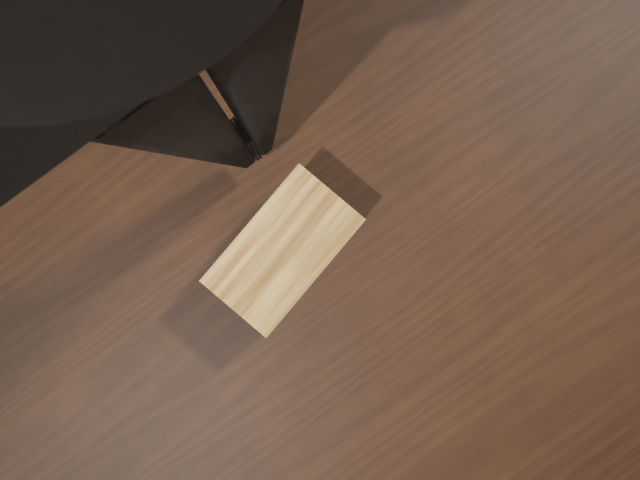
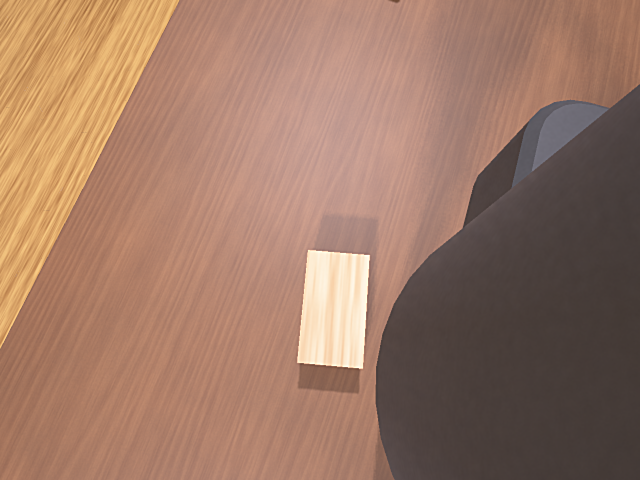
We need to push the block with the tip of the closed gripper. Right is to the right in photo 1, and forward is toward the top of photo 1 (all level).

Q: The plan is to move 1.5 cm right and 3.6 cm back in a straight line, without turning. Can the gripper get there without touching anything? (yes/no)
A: no
